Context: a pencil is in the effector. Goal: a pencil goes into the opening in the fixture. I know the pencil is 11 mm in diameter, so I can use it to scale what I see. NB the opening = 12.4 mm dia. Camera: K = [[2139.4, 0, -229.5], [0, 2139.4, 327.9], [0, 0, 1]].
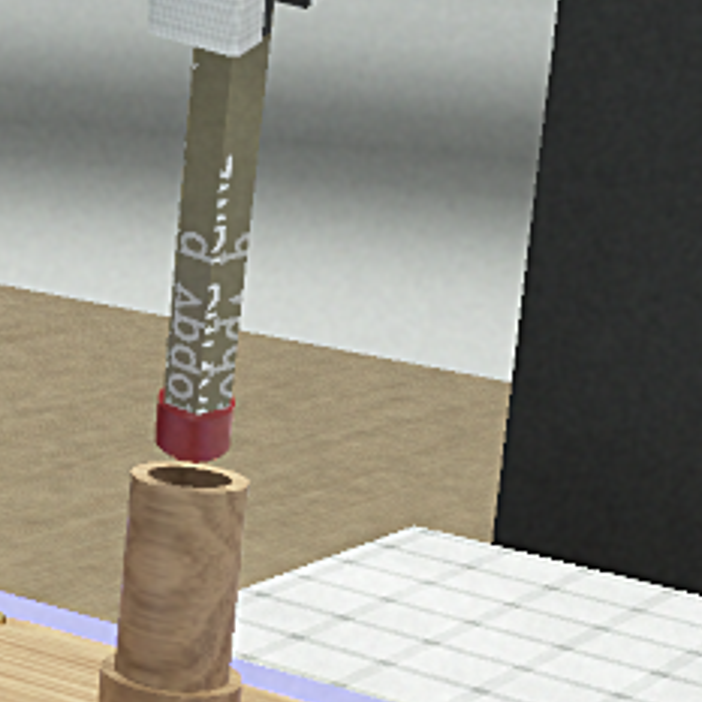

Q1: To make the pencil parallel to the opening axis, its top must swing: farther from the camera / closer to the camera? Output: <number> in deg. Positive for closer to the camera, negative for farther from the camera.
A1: -21.3
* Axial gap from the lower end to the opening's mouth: 5.0 mm
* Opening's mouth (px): (189, 476)
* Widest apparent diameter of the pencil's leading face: 62 px
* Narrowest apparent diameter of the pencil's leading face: 34 px
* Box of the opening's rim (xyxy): [148, 466, 232, 487]
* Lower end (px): (191, 445)
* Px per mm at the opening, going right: 6.9
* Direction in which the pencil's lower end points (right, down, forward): [0.02, 0.85, 0.53]
